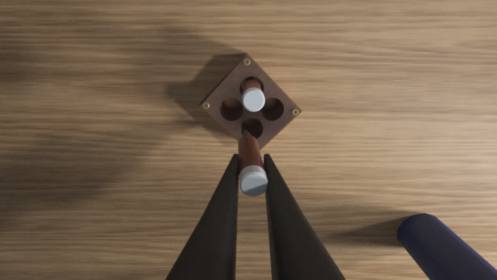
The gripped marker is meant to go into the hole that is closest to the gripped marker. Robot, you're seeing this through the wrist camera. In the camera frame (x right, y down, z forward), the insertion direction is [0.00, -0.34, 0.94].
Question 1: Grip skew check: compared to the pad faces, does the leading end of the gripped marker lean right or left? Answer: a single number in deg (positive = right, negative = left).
-3
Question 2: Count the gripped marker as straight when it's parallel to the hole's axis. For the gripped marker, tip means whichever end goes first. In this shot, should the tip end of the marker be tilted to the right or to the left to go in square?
It should be tilted to the right.
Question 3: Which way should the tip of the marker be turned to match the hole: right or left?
Right
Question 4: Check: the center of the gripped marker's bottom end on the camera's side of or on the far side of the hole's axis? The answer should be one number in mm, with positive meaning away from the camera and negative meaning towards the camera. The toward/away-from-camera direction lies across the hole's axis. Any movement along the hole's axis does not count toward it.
-1.7
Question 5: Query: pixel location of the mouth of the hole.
(251, 129)
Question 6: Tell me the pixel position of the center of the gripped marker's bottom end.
(245, 130)
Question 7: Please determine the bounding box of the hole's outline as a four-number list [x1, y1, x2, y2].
[240, 118, 263, 139]
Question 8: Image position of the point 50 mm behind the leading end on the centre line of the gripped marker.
(248, 150)
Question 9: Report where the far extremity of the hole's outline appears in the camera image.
(252, 139)
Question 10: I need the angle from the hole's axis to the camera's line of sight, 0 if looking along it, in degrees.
17°
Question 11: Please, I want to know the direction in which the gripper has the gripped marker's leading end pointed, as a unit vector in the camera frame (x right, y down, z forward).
[-0.05, -0.34, 0.94]
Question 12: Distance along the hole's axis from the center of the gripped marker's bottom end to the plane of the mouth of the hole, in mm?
Can't tell exactly at this size: roughly 5 to 30 mm. A closer look would settle it.
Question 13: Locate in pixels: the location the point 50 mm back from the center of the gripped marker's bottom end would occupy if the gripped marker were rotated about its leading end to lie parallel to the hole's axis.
(245, 150)
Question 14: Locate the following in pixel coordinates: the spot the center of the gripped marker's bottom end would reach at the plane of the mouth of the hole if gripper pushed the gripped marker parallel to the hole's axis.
(245, 127)
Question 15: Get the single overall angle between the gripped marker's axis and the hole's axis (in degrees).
3°
